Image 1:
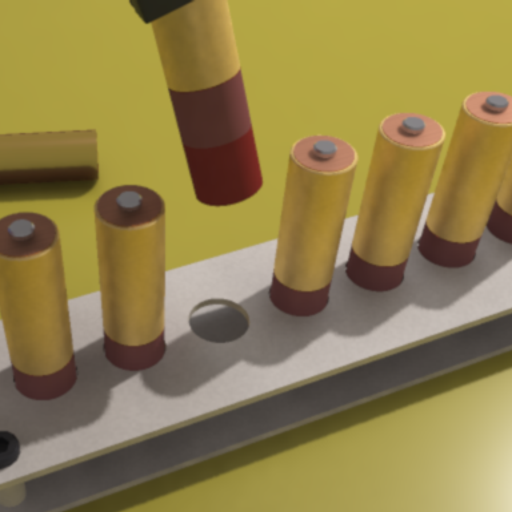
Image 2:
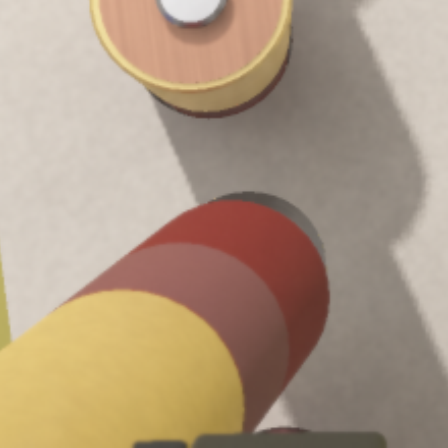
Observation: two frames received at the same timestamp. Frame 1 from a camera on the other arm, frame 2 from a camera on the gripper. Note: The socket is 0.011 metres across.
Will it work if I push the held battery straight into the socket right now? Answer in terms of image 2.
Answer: No. Tilt the held battery's rear end 13° right and 12° up in the image, pivoting on its tip. Then guide it straight in.
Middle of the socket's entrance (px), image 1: (219, 320)
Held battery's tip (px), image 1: (229, 190)
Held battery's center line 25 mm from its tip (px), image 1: (193, 30)
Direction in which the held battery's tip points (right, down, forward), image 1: [0.26, 0.77, 0.58]
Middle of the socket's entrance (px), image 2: (245, 271)
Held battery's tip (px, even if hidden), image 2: (233, 294)
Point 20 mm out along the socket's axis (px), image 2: (239, 287)
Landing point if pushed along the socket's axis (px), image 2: (243, 270)
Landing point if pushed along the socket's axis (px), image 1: (219, 319)
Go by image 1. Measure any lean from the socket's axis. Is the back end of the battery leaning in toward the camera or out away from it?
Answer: away
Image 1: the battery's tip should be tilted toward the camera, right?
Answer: no
